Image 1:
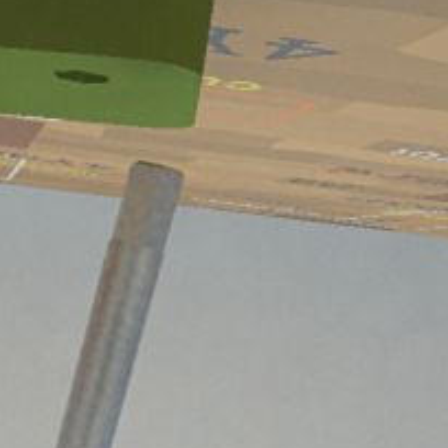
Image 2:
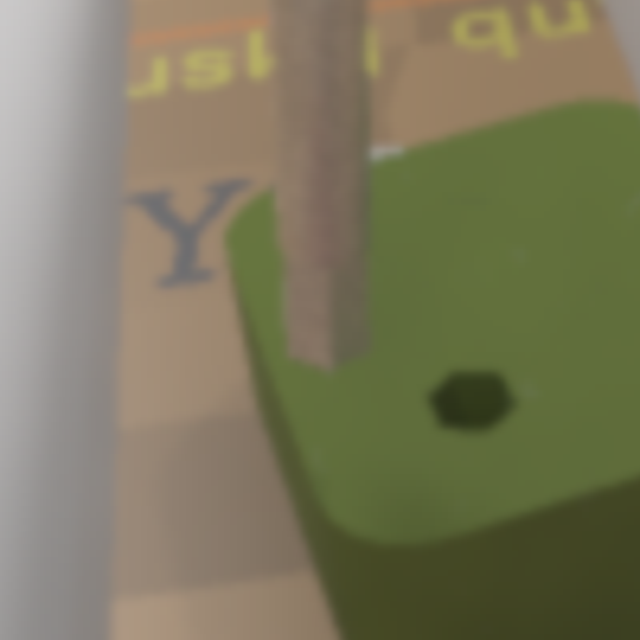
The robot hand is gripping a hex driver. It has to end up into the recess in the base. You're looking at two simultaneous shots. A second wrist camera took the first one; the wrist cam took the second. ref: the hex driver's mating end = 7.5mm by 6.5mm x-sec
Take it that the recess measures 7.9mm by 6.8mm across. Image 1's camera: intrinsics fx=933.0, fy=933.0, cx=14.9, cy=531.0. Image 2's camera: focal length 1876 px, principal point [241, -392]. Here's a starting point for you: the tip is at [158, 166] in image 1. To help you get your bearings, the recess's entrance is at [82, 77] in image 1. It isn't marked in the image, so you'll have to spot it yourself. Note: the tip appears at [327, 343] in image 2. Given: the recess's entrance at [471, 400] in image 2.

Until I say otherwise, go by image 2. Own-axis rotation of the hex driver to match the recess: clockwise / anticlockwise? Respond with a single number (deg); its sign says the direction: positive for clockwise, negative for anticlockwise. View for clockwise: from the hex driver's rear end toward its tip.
-11
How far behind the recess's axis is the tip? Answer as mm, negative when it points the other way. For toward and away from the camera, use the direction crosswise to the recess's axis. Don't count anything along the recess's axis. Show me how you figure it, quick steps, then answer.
Image 2: tip at [327, 343], recess at [471, 400]
Image 1: tip at [158, 166], recess at [82, 77]
Let g be the gap along the axis, d the offset away from image 2's camera, and s the offset to the right in image 2
s ≈ -10.9 mm
In image 2 it looks 5.6 mm out along the axis: 0.74 g + 0.67 d + 0.03 s = 5.6
In image 1 it looks 9.3 mm out along the axis: 0.98 g + 0.18 d - 0.02 s = 9.3
Solving: g = 9.6 mm, d = -1.7 mm
Final answer: -1.7
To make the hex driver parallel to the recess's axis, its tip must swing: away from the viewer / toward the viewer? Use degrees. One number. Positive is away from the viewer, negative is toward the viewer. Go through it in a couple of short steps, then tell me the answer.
If it were straight, the hex driver would be seen about 50° from end-on
It's seen about 51° from end-on
Its rear end leans 51 - 50 = 1° away from the viewer, so its tip points toward the viewer
Final answer: 1
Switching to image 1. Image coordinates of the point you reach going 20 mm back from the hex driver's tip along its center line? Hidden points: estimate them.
[116, 321]
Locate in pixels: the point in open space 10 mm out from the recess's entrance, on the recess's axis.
[72, 161]
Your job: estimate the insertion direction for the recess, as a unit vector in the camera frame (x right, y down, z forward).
[0.11, -0.96, -0.27]
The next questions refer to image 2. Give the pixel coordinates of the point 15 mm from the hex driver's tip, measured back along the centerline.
[323, 184]
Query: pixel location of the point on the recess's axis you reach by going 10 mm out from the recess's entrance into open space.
[456, 303]
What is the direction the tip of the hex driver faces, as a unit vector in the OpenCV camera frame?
[0.03, 0.95, 0.30]
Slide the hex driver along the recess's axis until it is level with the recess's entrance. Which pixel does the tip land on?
[344, 437]
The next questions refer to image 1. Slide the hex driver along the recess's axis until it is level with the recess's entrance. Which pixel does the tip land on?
[169, 85]
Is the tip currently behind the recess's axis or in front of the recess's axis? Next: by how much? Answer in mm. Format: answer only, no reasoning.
in front, 0.4 mm
